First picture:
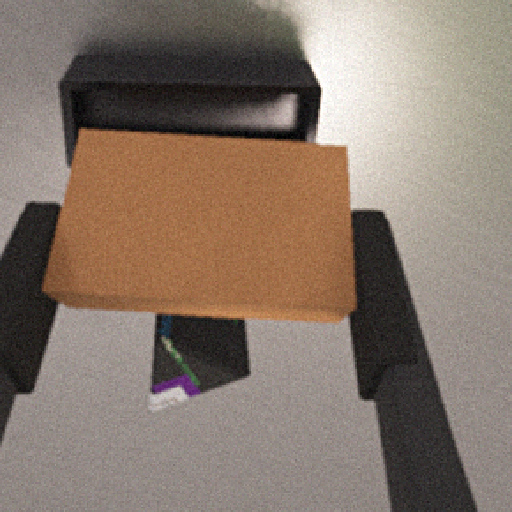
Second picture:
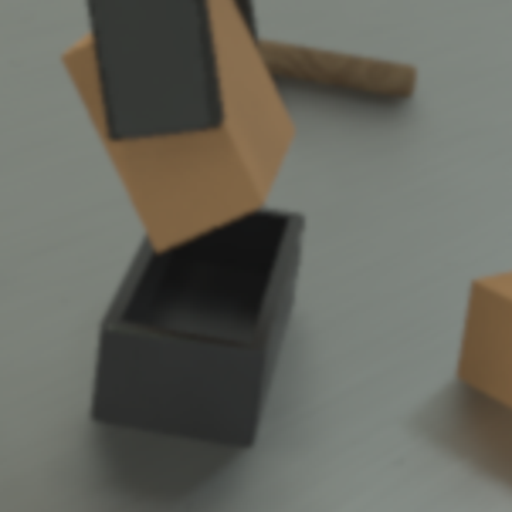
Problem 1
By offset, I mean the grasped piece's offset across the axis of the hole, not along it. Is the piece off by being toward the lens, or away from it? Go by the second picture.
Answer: Toward the lens, 5.3 mm.
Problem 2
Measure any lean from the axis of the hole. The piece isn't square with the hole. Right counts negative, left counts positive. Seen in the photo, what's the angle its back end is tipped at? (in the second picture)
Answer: 33°
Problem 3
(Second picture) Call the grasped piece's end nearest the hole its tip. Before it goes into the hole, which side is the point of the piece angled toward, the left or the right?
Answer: It's angled toward the right.
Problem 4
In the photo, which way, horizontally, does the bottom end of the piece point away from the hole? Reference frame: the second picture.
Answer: Right
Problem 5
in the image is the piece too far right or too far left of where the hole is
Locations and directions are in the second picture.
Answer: too far right
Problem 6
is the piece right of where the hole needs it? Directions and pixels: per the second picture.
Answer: yes
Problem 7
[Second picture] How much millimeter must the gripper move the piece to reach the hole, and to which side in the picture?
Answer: 1.7 mm to the left
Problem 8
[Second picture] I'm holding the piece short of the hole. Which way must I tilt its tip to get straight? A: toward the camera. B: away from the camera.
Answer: B
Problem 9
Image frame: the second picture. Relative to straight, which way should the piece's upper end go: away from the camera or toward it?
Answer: Its upper end should go toward the camera.
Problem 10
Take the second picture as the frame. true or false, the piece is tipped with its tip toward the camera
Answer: true
